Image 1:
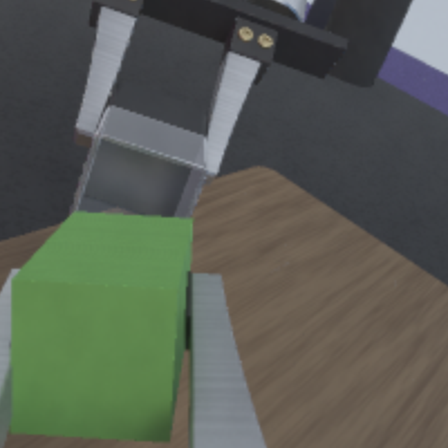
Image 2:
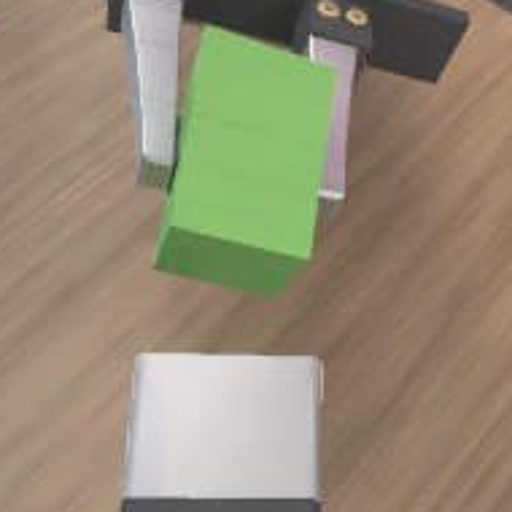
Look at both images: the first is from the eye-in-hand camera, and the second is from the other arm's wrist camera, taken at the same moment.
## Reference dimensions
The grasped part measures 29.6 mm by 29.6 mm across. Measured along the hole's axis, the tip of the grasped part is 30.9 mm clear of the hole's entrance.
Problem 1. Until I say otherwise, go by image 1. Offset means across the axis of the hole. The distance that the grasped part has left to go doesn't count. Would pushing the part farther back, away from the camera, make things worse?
Yes
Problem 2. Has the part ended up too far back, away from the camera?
Yes
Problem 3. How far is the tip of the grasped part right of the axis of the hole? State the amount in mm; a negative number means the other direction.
3
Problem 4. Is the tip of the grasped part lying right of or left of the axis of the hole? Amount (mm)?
Right, 3 mm
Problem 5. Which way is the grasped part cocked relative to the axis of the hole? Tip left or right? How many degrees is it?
Right, 5.3 degrees
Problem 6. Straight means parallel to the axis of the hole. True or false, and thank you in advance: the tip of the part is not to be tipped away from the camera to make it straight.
True
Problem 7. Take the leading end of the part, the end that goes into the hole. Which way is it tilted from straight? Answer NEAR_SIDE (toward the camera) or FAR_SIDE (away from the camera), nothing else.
FAR_SIDE
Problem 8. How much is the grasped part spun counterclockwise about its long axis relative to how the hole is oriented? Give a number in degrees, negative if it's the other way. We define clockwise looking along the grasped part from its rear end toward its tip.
16.8
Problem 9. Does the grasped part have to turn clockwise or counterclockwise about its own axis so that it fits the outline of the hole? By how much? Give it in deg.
Clockwise, 16.8 degrees
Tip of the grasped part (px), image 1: (131, 272)
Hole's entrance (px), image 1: (135, 202)
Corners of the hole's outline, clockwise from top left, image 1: (98, 138), (203, 172), (168, 261), (68, 231)
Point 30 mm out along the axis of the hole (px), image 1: (124, 254)
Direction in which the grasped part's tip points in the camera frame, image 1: [0.01, -0.14, 0.99]
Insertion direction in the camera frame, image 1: [-0.04, -0.34, 0.94]
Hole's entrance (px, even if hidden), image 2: (234, 387)
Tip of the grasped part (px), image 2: (227, 265)
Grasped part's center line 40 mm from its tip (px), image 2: (253, 106)
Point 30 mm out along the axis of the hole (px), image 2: (240, 260)
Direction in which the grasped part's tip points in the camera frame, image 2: [-0.12, 0.97, -0.22]
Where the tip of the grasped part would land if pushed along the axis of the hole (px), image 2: (220, 394)
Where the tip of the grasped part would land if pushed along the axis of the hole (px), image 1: (141, 216)
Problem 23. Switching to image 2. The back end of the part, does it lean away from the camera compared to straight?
No
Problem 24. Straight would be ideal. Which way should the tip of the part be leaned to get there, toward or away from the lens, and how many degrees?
Toward the lens, 10.3°
